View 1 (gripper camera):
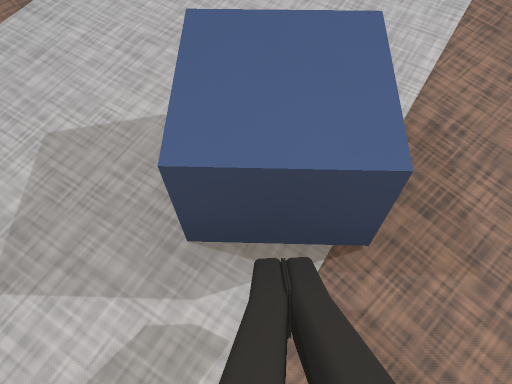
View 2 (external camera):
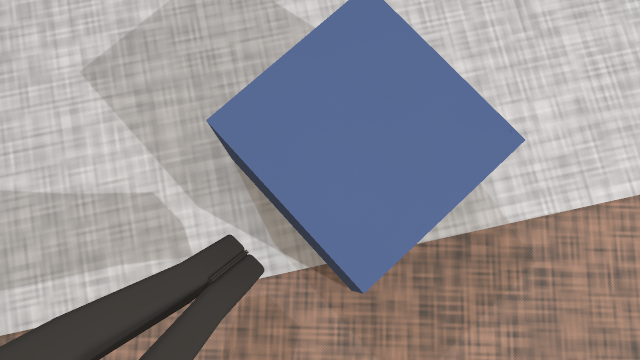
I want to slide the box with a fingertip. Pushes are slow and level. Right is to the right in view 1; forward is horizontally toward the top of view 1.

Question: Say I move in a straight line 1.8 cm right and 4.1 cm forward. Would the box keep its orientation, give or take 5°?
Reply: No

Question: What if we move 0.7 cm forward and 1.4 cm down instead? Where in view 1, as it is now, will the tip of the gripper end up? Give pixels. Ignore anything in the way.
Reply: (281, 273)
